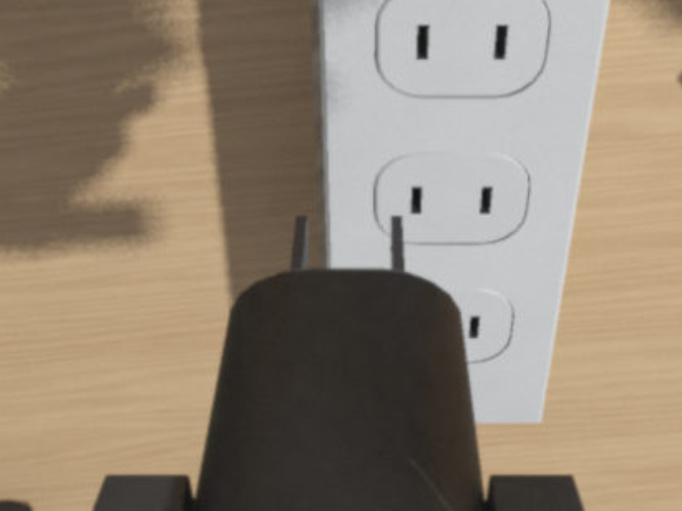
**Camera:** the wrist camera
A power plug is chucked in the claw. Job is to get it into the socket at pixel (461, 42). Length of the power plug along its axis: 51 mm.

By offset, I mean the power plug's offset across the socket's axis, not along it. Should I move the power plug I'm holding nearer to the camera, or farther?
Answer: I should move it nearer.
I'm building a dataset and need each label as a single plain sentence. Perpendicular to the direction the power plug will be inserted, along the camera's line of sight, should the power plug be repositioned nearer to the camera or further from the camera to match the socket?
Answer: It should be repositioned nearer to the camera.
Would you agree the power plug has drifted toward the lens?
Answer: No
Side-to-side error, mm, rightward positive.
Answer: -18.9 mm
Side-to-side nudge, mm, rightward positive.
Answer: 18.9 mm
